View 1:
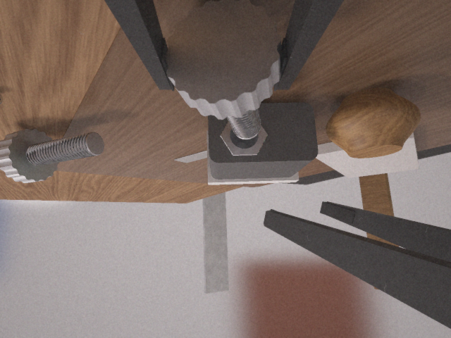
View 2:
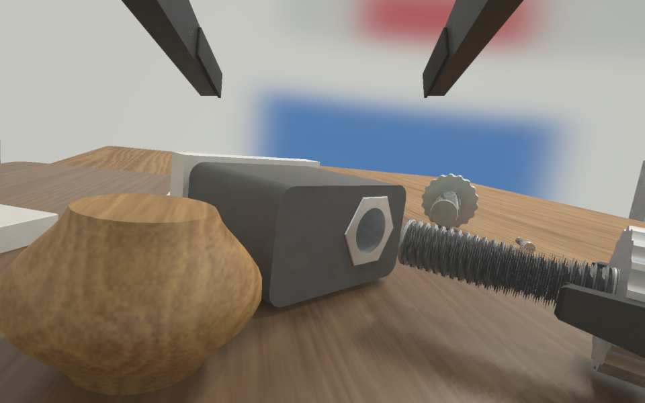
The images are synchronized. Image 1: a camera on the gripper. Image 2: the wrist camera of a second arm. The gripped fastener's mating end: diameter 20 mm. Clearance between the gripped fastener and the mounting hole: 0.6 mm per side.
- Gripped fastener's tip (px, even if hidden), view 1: (247, 126)
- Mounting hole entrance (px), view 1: (244, 134)
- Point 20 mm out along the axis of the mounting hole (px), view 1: (246, 125)
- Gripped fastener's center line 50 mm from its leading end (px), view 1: (235, 91)
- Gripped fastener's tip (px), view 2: (406, 241)
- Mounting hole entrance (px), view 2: (371, 230)
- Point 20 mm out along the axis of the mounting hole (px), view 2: (409, 243)
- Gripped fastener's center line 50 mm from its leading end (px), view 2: (540, 277)
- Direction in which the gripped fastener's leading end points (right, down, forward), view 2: [-0.84, -0.21, 0.50]
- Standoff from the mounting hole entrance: 18 mm
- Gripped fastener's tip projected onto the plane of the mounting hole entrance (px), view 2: (371, 230)
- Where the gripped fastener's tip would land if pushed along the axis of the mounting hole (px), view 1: (244, 135)
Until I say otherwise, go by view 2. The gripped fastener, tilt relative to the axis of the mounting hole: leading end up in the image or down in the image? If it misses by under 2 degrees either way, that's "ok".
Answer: Down
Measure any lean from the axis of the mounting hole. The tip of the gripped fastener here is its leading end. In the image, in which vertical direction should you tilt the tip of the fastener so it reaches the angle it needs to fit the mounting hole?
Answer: Up
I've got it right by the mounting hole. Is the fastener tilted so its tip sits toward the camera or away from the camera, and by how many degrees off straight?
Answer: Tip toward the camera, 13°
